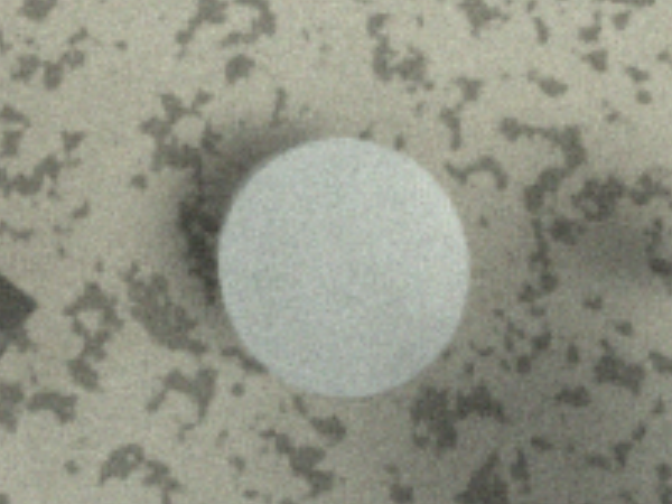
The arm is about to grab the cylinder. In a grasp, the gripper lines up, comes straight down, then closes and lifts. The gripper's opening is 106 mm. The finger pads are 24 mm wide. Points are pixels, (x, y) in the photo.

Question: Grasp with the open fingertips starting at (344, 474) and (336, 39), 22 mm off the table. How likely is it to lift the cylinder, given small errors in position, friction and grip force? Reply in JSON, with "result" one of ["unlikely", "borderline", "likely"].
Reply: {"result": "likely"}
